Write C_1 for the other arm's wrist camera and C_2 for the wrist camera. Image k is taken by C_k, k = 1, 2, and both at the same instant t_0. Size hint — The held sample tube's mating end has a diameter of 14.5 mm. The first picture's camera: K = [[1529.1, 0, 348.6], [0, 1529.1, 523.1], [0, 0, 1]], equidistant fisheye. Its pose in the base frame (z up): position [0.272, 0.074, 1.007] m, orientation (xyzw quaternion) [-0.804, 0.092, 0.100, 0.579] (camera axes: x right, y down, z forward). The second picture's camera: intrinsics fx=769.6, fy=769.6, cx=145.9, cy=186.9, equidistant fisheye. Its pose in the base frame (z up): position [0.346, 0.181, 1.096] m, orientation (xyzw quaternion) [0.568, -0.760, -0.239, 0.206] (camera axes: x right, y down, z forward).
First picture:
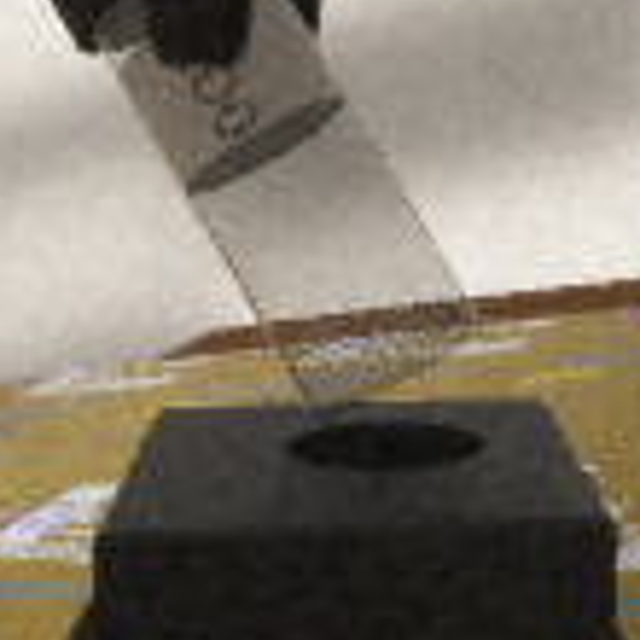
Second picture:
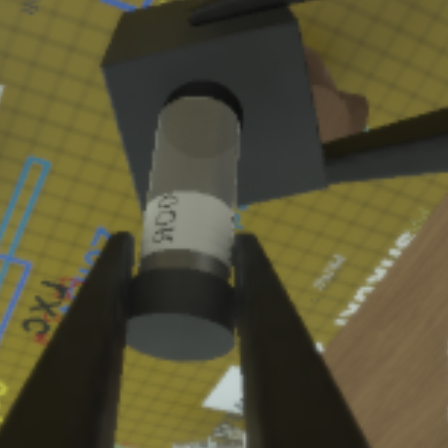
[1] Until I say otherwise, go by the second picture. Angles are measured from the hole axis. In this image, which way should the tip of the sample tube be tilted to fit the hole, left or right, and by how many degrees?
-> Left, 7 degrees

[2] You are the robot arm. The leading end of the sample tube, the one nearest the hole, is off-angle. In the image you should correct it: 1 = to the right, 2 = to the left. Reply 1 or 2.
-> 2

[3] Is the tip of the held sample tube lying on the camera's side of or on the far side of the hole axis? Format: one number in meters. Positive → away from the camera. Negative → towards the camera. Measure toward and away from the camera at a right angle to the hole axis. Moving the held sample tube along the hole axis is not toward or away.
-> -0.0016

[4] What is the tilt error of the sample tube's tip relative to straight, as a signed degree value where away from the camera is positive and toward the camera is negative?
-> -31°

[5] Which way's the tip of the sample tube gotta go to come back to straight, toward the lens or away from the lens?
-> Away

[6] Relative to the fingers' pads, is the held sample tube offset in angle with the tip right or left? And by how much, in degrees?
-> Right, 5°
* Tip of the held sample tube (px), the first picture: (404, 379)
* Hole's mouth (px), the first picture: (384, 444)
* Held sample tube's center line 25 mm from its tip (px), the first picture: (239, 100)
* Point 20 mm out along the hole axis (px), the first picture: (377, 182)
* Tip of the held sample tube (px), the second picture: (199, 120)
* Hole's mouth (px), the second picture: (202, 119)
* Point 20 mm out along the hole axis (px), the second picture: (204, 159)
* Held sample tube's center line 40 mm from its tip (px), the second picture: (178, 323)
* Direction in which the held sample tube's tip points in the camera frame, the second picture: [0.12, -0.81, 0.57]
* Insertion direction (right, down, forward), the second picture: [0.05, -0.40, 0.91]
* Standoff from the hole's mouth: 0.0050 m
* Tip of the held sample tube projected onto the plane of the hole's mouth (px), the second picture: (199, 111)
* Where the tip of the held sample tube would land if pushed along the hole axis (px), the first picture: (405, 443)

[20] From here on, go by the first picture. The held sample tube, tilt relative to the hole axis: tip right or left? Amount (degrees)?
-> Right, 29°

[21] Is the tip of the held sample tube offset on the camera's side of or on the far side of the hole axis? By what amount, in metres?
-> Far side, 0.0003 m

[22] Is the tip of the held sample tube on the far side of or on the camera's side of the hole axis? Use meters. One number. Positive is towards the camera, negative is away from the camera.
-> -0.0003

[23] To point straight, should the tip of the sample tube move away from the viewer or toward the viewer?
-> away

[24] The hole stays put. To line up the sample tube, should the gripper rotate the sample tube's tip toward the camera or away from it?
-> Rotate the tip 12° away from the camera.
